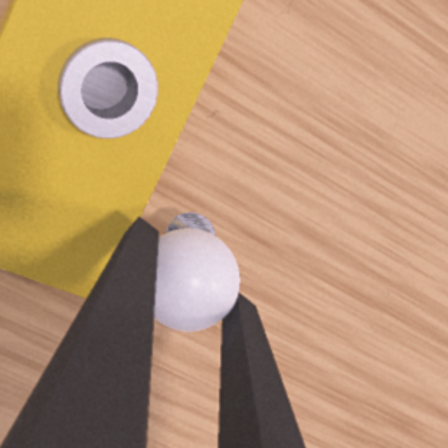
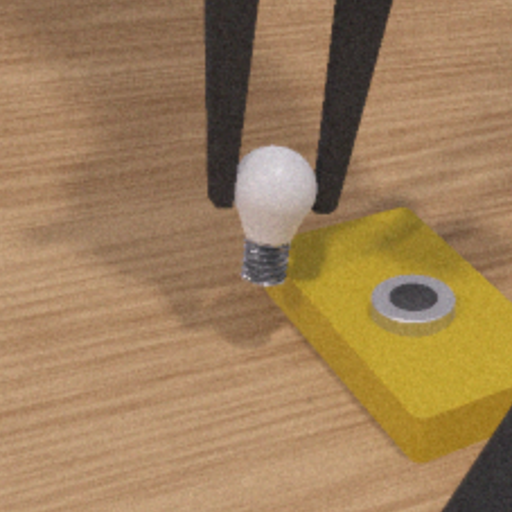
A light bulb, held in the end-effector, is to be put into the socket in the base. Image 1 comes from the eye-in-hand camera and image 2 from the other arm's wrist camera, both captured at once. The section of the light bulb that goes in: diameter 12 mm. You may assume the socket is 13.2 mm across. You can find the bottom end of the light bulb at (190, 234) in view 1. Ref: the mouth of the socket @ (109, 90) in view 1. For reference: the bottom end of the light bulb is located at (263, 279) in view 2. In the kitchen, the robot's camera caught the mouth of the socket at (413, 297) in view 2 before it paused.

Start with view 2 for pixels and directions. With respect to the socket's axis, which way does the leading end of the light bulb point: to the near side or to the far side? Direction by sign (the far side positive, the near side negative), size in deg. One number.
-14

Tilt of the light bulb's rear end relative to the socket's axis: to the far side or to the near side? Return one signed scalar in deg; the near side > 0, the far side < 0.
-14

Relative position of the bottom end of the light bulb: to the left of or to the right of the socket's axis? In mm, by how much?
Left, 39.3 mm

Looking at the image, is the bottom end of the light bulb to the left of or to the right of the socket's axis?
Left

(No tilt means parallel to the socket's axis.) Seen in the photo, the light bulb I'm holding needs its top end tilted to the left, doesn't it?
Yes

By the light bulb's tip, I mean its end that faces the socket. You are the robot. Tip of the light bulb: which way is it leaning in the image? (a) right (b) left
b
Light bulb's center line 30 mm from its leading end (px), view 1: (188, 289)
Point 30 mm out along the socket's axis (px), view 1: (136, 118)
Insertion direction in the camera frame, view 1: [-0.21, -0.27, 0.94]
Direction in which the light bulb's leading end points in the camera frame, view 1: [0.06, -0.31, 0.95]
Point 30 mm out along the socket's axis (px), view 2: (416, 200)
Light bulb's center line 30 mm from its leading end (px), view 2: (276, 170)
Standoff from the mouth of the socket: 1.7 mm
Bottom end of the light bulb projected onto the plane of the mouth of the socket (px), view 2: (263, 284)
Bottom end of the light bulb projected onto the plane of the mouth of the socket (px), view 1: (188, 231)
